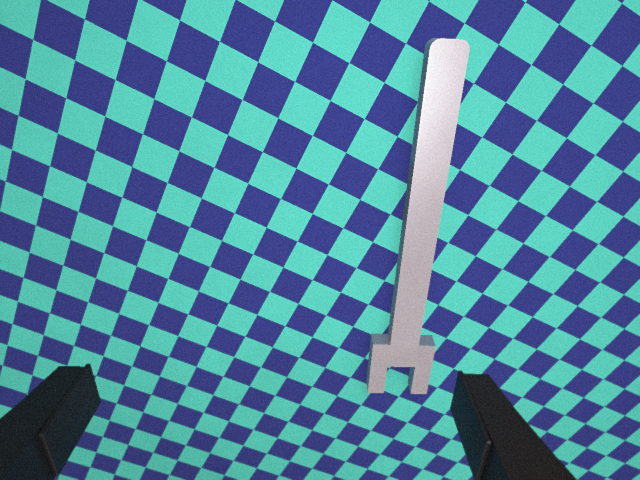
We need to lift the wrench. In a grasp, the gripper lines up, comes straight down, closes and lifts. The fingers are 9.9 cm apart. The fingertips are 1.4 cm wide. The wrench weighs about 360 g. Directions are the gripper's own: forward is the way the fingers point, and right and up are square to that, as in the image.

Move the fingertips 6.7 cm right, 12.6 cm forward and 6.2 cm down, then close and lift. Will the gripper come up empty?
No

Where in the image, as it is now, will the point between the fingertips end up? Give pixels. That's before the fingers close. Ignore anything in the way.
(408, 307)

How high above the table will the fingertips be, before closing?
0.7 cm

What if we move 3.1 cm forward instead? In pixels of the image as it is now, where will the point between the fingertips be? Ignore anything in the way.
(284, 317)

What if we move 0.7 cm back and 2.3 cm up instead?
(271, 336)

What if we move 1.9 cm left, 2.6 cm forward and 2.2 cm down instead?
(229, 374)

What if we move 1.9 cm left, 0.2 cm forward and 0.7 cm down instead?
(212, 397)

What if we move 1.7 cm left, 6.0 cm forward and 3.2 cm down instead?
(251, 335)

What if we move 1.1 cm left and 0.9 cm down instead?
(238, 410)
